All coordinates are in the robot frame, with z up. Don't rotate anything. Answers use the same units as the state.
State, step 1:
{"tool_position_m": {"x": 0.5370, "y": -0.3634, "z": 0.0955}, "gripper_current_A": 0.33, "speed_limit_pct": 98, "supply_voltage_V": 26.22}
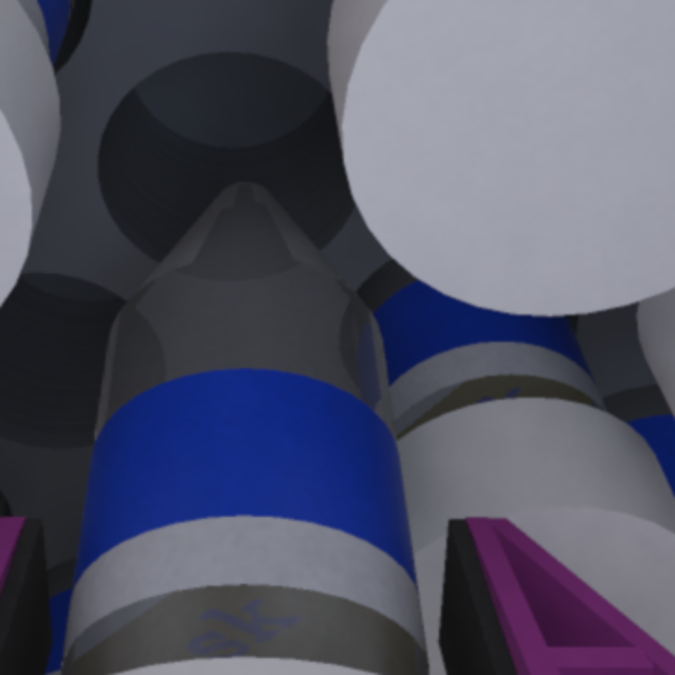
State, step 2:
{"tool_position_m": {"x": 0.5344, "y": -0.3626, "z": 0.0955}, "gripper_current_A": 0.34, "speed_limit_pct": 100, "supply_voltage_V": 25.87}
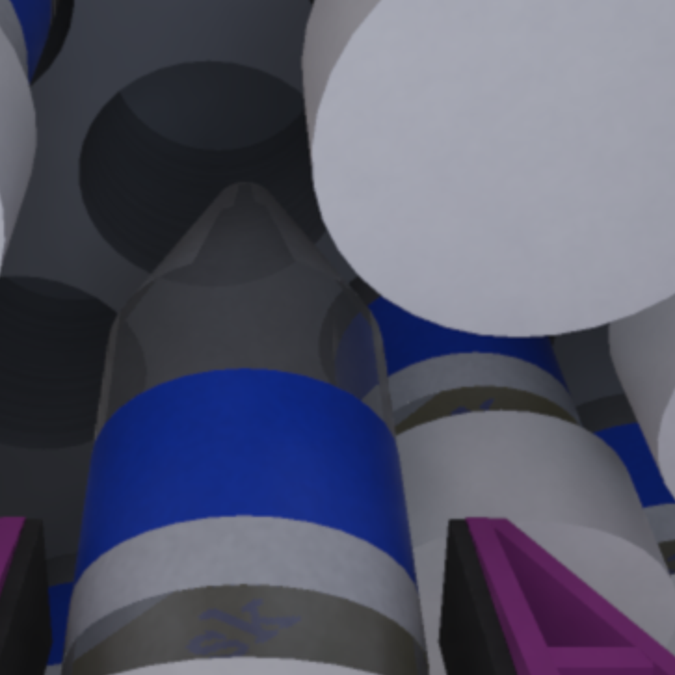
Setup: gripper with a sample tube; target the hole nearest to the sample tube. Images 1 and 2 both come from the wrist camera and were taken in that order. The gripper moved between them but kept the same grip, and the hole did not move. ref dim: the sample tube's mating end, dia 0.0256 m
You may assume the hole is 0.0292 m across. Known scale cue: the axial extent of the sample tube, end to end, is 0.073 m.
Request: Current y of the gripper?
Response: -0.3626
